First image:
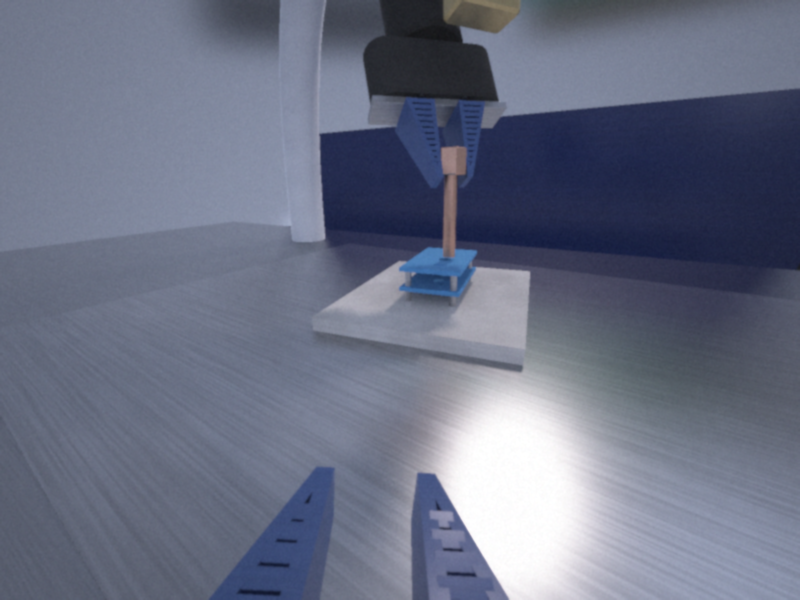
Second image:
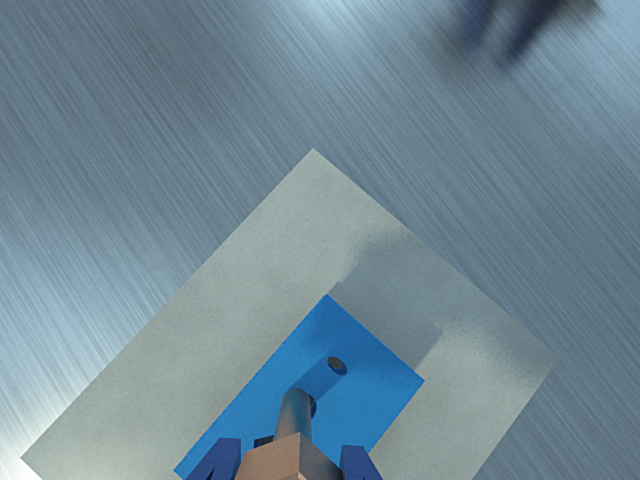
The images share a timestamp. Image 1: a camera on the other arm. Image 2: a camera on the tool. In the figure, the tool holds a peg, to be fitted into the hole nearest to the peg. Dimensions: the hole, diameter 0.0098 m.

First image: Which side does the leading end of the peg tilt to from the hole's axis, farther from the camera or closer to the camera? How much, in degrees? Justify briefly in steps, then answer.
If it were straight, the peg would be seen about 77° from end-on
It's seen about 79° from end-on
Its tail end leans 79 - 77 = 2° farther from the camera, so its leading end points closer to the camera
Answer: Closer, 2 degrees

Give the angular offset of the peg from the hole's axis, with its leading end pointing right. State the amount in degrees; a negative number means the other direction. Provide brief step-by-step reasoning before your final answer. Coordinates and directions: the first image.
Leading end at (448,256)
50 mm back along its center line: (450,191)
If it were straight, that would be at (451,191)
The difference has a component of 0.7 px left
At about 1.34 px/mm, that's 0.7 / 1.34 = 0.5 mm
Its tail end leans asin(0.5 / 50) = 1° that way, so its leading end points right
Answer: 1

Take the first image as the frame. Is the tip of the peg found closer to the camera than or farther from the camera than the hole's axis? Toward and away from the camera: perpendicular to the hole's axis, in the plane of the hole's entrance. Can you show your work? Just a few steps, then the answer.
The first image: leading end at (448,256), hole at (444,259)
The second image: leading end at (295,402), hole at (302,407)
Let g be the gap along the axis, d the offset away from the first image's camera, and s the offset to the right in the first image
s ≈ 3.1 mm
In the first image it looks 2.3 mm out along the axis: 0.97 g + 0.23 d = 2.3
In the second image it looks -1.7 mm out along the axis: 0.22 g + 0.85 d - 0.48 s = -1.7
Solving: g = 2.6 mm, d = -0.9 mm
Answer: Closer
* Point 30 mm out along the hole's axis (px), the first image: (446,221)
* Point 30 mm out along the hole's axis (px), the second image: (302,435)
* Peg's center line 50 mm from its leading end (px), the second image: (290,464)
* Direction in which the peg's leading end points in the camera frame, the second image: [-0.04, 0.14, 0.99]
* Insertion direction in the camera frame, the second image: [-0.04, 0.17, 0.98]
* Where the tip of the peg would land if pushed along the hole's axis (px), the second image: (295,400)
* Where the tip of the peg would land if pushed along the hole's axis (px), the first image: (448,259)
